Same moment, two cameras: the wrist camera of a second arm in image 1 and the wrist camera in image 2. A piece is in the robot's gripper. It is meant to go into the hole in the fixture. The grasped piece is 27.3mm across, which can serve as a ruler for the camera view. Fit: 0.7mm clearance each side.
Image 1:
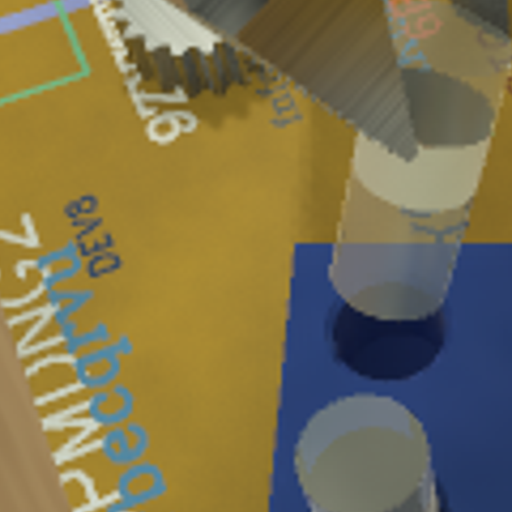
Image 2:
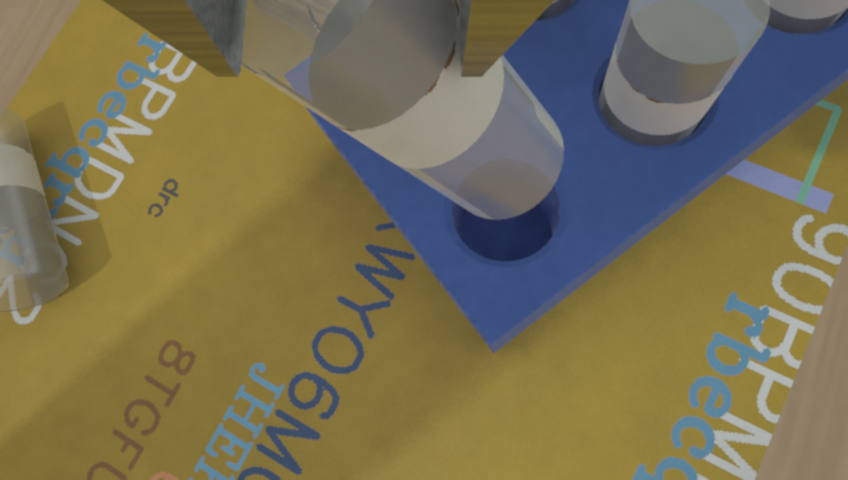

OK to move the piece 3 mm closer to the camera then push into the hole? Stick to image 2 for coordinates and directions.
No. Tilt the piece's top 22 degrees right, pivoting on its tip. Then make that move, and push it straight in.
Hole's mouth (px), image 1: (389, 326)
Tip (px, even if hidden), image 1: (388, 282)
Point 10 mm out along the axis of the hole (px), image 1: (385, 307)
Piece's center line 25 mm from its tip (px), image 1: (408, 201)
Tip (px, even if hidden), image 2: (505, 162)
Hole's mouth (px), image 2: (505, 206)
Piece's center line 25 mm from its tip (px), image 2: (454, 115)
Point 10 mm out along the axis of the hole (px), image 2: (505, 194)
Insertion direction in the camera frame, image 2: [0.14, 0.25, 0.96]
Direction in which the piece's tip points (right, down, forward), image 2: [0.50, 0.24, 0.83]
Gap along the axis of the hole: 25 mm
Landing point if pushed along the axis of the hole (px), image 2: (505, 197)
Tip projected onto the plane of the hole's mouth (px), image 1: (397, 332)
